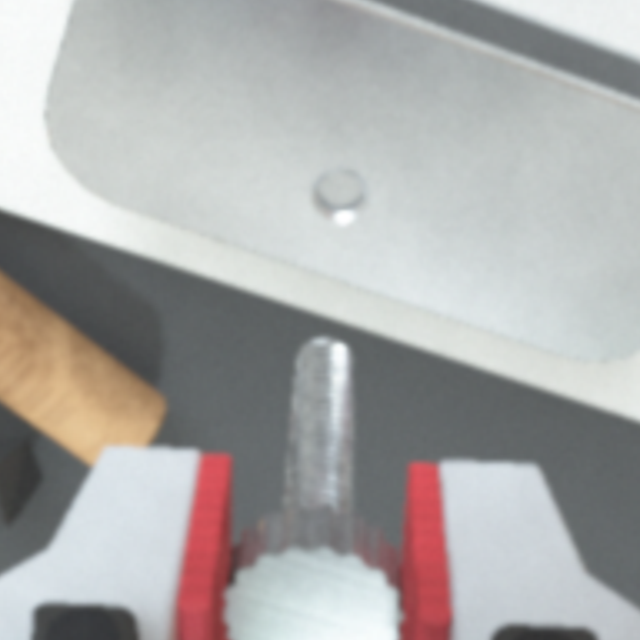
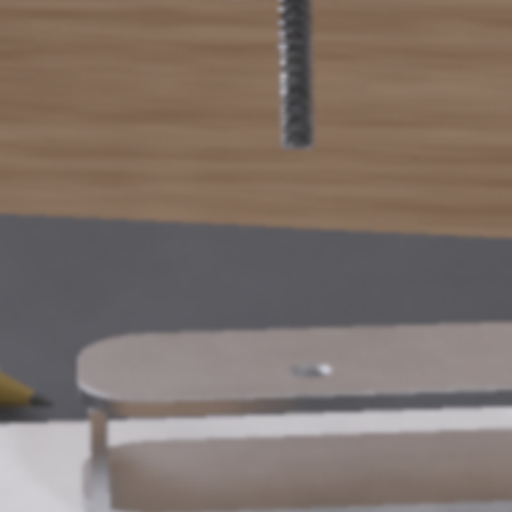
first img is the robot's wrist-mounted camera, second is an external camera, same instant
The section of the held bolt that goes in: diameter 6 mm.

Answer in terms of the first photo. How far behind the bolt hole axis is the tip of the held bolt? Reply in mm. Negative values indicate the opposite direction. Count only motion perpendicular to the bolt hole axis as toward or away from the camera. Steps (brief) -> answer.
The first photo: tip at (325, 360), bolt hole at (340, 195)
The second photo: tip at (298, 146), bolt hole at (309, 370)
Let g be the gap along the axis, d the offset away from the first photo's camera, and s the offset to the right in the first photo
s ≈ -1.1 mm
In the first photo it looks 17.4 mm out along the axis: 0.46 g + 0.89 d + 0.01 s = 17.4
In the second photo it looks 38.9 mm out along the axis: 0.95 g - 0.29 d + 0.13 s = 38.9
Solving: g = 40.7 mm, d = -1.4 mm
=> -1.4

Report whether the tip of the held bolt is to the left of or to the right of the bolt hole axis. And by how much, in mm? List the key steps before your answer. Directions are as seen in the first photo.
Tip at (325, 360), bolt hole at (340, 195)
Gap along the axis ≈ 40.7 mm
Pushed straight in, it lands at (332, 185)
Its miss has a component of 8.0 px to the left
Scale that way ≈ 7.45 px/mm
Offset = 8.0 / 7.45 = 1.1 mm
=> Left, 1.1 mm

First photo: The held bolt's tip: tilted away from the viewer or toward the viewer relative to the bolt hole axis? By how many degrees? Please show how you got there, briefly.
If it were straight, the held bolt would be seen about 35° from end-on
It's seen about 34° from end-on
Its back end leans 35 - 34 = 1° toward the viewer, so its tip points away from the viewer
=> Away, 1°
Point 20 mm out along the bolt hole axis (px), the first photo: (338, 271)
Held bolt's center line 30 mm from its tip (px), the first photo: (314, 566)
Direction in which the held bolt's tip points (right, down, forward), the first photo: [0.05, -0.46, 0.89]
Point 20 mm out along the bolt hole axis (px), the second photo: (308, 262)
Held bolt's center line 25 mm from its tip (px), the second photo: (295, 2)
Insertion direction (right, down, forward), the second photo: [0.01, 0.94, 0.33]
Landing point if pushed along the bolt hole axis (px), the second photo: (300, 369)
